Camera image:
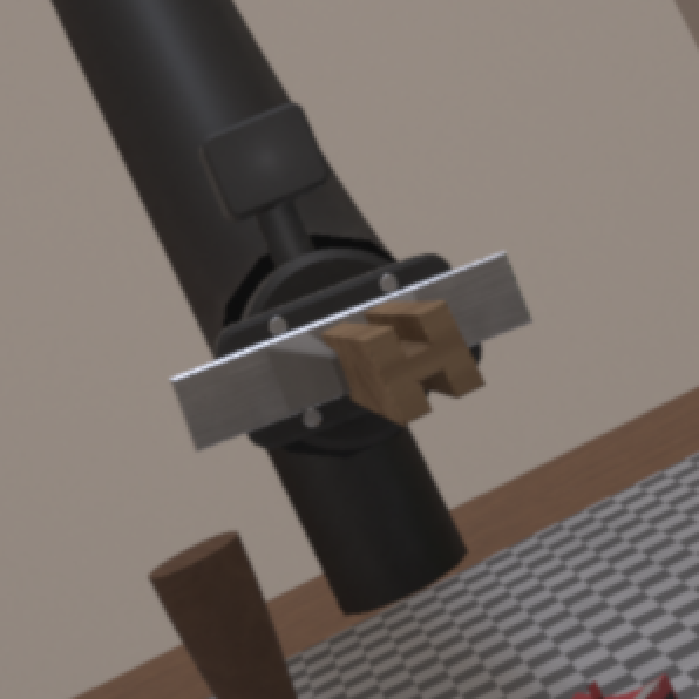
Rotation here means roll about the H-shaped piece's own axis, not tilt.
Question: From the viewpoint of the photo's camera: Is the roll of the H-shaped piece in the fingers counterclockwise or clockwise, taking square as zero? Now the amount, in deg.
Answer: Counterclockwise, 5°
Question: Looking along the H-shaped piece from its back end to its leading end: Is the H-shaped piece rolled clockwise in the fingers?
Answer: Yes
